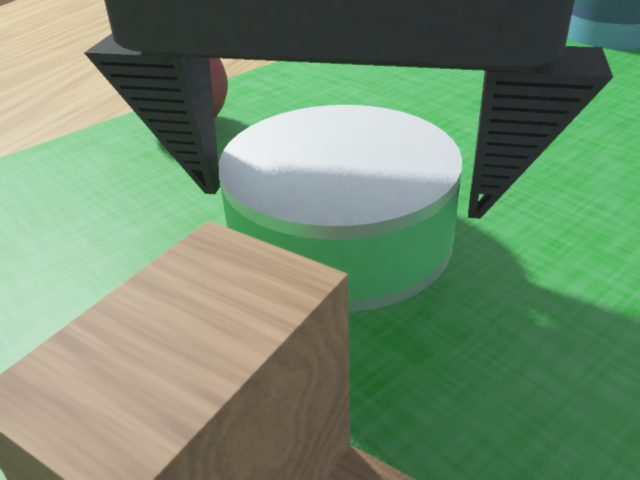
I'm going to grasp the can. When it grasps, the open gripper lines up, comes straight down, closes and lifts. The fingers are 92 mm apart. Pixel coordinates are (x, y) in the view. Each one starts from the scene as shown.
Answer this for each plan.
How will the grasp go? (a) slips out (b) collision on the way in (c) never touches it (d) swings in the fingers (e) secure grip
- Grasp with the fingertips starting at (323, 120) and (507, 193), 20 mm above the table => a
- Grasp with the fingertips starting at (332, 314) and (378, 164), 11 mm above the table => b
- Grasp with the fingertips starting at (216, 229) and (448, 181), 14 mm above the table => e
